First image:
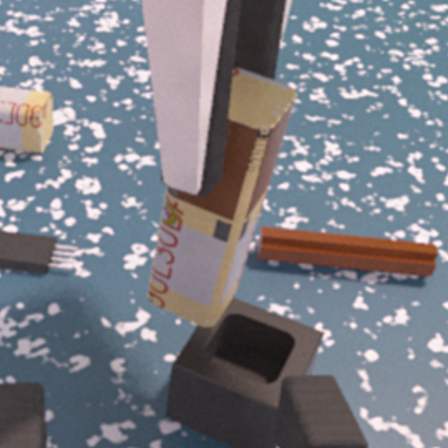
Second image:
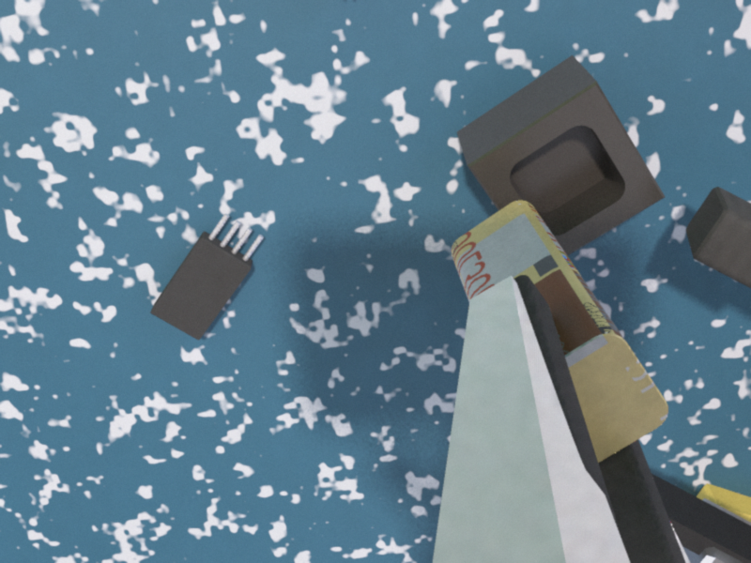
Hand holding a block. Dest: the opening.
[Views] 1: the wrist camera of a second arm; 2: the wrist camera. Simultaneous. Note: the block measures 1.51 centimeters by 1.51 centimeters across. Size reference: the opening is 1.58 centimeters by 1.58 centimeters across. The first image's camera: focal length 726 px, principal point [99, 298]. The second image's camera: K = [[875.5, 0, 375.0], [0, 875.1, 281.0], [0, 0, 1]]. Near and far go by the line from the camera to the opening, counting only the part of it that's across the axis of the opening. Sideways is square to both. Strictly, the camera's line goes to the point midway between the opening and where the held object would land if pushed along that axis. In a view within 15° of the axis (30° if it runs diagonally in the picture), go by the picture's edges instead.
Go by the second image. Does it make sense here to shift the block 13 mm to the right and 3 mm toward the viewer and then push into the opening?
No. Tilt the block's tail end 4° to the left, pivoting on its leading end. Then make that move, and push it straight in.
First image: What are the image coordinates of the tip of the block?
[192, 292]
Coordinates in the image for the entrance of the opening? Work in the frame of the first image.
[250, 347]
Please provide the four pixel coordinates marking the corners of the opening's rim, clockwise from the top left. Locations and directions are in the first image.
[229, 309], [299, 336], [273, 388], [199, 357]
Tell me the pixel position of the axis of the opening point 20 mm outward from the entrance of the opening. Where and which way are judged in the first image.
[267, 276]
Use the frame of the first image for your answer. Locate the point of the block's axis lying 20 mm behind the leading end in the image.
[210, 216]
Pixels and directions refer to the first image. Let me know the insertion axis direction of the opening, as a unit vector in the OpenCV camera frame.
[-0.01, 0.70, 0.71]
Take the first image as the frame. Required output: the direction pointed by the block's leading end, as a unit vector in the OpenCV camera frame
[-0.08, 0.69, 0.72]
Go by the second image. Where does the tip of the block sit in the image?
[508, 255]
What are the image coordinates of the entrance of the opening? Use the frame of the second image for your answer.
[567, 182]
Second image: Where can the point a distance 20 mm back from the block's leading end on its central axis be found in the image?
[537, 310]
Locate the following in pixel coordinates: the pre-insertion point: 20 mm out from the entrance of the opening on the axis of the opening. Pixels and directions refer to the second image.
[596, 231]
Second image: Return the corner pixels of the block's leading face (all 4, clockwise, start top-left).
[444, 246], [524, 193], [572, 264], [494, 314]
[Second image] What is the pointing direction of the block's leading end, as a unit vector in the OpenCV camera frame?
[-0.06, -0.41, 0.91]
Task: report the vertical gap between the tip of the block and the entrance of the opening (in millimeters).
10
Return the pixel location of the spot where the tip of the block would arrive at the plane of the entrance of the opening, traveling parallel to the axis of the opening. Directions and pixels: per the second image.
[500, 230]
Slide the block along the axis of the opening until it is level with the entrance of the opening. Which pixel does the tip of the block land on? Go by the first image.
[187, 325]
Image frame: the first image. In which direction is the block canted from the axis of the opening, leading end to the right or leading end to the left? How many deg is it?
4° left
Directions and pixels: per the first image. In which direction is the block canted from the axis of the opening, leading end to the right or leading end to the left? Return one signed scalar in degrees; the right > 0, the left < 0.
-4
